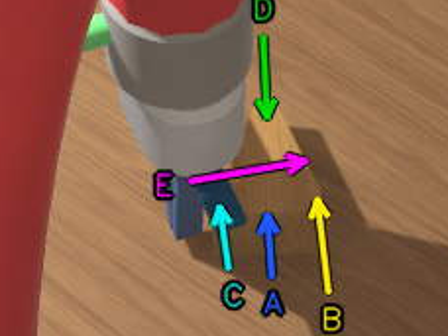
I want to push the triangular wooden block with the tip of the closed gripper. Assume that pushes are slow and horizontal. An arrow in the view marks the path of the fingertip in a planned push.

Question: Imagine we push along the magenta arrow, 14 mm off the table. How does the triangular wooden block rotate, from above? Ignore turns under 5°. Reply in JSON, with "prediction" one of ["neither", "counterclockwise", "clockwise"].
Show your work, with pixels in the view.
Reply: The push goes from [191, 180] to [304, 161].
In the view, it goes mostly right.
The center of mass is at [267, 188]. Projected to the push's height, it's at [267, 194].
The push's line passes above the center of mass.
Pushing right, above the center of mass, turns it clockwise.
Answer: {"prediction": "clockwise"}
